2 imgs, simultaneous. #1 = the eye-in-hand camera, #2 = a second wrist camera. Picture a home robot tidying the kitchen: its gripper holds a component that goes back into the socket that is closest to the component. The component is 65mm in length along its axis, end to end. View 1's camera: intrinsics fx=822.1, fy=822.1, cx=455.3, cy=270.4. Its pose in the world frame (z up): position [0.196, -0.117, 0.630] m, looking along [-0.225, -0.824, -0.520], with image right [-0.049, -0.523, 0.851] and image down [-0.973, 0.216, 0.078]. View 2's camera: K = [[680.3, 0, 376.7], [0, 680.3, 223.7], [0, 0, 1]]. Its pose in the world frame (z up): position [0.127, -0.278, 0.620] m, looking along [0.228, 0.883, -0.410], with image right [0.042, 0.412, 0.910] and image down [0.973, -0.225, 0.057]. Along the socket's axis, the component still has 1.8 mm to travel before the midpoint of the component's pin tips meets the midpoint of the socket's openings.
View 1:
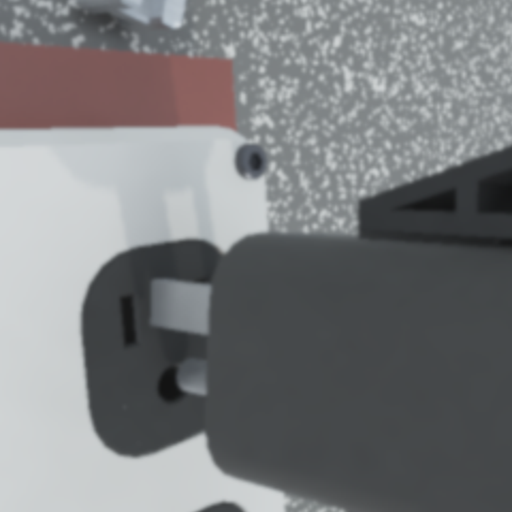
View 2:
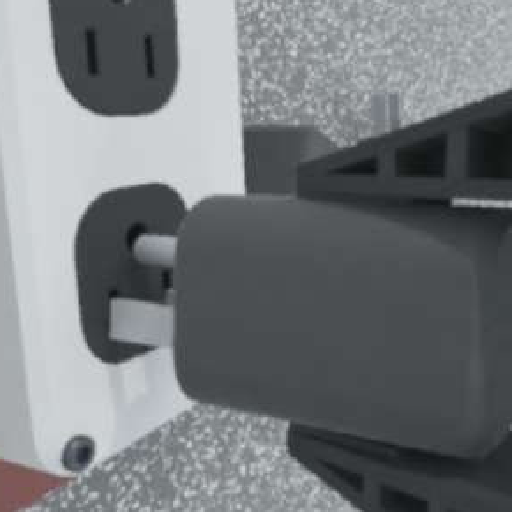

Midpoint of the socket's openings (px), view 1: (171, 345)
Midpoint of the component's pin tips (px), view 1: (189, 334)
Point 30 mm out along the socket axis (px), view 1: (329, 374)
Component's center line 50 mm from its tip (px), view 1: (487, 385)
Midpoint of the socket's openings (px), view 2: (141, 270)
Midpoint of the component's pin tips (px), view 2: (141, 282)
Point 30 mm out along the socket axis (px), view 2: (287, 287)
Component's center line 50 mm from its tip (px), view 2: (411, 315)
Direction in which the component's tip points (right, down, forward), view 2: [-0.91, -0.06, 0.41]
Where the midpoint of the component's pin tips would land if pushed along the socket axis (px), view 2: (133, 281)
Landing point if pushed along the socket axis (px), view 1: (181, 332)
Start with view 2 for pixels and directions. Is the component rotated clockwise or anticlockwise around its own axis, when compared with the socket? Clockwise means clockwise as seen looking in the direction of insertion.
Clockwise
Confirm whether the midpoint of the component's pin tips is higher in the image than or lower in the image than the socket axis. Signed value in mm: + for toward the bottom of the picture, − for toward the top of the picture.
2.0
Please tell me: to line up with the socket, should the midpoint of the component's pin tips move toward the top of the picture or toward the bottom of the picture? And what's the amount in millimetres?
Up, 2.0 mm
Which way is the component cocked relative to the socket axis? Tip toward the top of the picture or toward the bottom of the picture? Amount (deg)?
0 deg
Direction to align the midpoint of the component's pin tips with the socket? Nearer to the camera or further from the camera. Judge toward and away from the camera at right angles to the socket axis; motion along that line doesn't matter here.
Further
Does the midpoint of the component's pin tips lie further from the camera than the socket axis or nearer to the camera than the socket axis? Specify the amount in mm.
Nearer, 1.4 mm
